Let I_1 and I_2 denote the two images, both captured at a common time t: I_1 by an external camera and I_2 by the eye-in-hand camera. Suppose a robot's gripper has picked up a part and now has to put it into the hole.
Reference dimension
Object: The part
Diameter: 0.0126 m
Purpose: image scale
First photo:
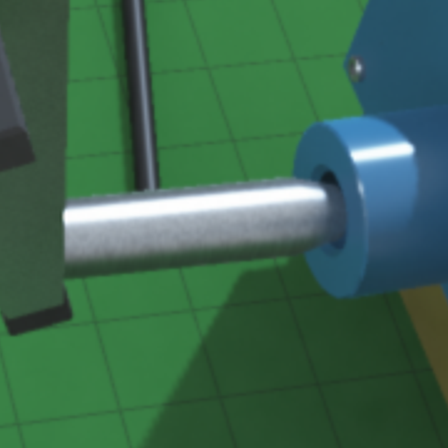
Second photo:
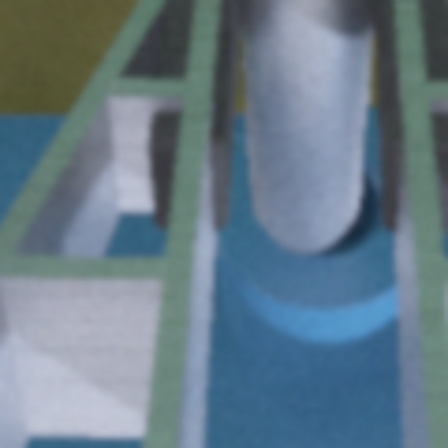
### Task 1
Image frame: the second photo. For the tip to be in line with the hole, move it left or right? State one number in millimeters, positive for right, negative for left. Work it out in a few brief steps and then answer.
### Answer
Tip at [305, 221], hole at [326, 198]
Gap along the axis ≈ 0.3 mm
Pushed straight in, it lands at [305, 222]
Its miss has a component of 22.0 px left
Scale that way ≈ 8.18 px/mm
Offset = 22.0 / 8.18 = 2.7 mm
Final answer: 2.7
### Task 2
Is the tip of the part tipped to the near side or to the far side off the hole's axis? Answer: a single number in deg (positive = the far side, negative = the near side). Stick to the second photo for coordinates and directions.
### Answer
2
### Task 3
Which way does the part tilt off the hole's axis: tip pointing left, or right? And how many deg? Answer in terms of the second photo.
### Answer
2° left
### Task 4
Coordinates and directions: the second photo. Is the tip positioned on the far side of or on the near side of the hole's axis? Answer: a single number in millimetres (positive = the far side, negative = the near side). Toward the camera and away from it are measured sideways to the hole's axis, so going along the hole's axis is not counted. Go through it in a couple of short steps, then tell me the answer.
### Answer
The second photo: tip at [305, 221], hole at [326, 198]
The first photo: tip at [335, 212], hole at [327, 211]
Let g be the gap along the axis, d the offset away from the second photo's camera, and s the offset to the right in the second photo
s ≈ -2.7 mm
In the second photo it looks -2.7 mm out along the axis: 0.44 g + 0.9 d + 0.01 s = -2.7
In the first photo it looks -1.3 mm out along the axis: 0.92 g + 0.32 d + 0.23 s = -1.3
Solving: g = 0.4 mm, d = -3.1 mm
Final answer: -3.1
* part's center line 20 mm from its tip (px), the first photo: [217, 224]
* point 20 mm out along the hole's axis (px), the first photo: [211, 228]
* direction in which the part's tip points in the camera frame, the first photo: [0.97, -0.09, 0.22]
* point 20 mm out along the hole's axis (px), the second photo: [322, 119]
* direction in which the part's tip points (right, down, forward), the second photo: [0.00, 0.51, 0.86]
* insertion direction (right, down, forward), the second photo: [0.03, 0.53, 0.85]
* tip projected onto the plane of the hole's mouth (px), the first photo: [337, 212]
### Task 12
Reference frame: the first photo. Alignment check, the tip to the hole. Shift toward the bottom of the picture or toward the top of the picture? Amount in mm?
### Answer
0.4 mm up
